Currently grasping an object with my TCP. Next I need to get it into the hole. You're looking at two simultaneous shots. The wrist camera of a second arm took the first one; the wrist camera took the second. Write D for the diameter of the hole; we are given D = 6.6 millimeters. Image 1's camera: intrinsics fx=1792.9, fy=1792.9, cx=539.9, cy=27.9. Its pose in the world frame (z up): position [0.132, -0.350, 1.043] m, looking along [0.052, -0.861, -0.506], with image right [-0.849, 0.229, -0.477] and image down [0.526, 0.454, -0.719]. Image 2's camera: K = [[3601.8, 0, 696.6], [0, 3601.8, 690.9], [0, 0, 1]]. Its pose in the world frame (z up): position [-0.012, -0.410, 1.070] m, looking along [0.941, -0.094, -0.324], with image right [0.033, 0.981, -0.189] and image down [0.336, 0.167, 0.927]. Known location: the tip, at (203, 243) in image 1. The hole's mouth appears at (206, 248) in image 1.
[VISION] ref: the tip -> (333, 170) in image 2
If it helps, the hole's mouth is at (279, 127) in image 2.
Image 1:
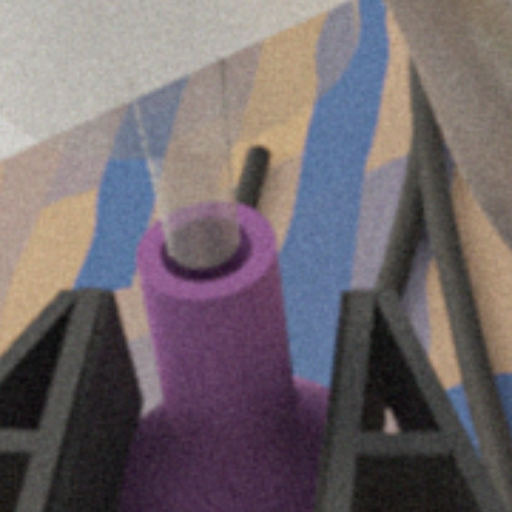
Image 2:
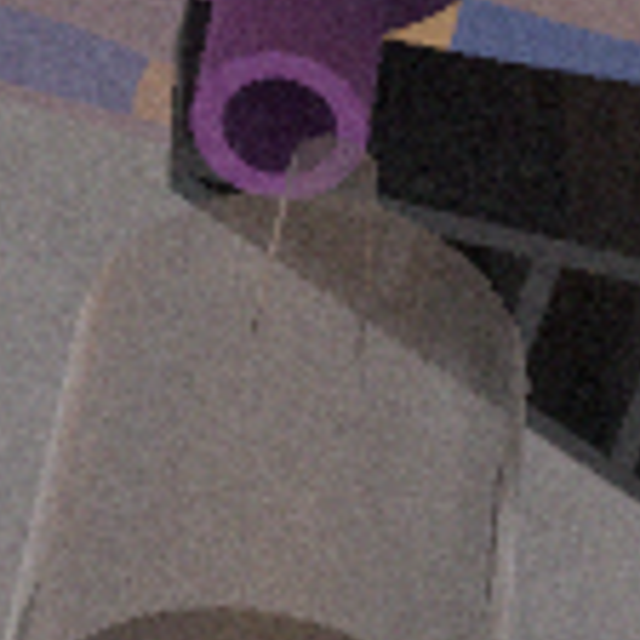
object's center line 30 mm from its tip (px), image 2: (278, 527)
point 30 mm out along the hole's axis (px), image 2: (218, 473)
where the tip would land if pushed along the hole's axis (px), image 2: (339, 131)
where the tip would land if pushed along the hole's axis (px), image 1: (209, 282)
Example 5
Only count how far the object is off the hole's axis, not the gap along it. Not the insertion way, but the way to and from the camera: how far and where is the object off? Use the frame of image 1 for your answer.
3.3 mm too close to the camera
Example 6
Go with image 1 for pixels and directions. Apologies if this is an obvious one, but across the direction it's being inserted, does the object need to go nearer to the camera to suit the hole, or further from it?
further
